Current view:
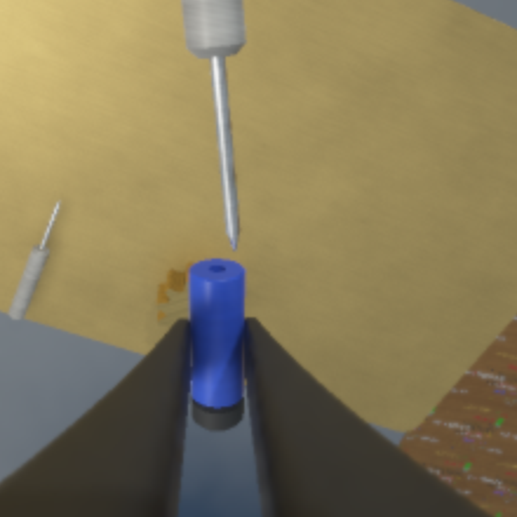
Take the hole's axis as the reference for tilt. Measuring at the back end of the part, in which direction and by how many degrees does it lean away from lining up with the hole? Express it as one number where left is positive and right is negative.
+5°
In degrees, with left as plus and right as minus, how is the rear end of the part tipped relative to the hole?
+5°
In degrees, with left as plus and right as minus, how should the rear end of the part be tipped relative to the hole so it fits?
-5°
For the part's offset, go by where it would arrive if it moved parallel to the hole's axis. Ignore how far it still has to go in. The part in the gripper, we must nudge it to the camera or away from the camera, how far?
To the camera, 4.4 mm.
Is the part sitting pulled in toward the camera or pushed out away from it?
Pushed out away from the camera, 4.4 mm.
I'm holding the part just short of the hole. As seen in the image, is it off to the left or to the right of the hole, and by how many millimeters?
To the right, 3.7 mm
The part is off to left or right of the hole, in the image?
Right
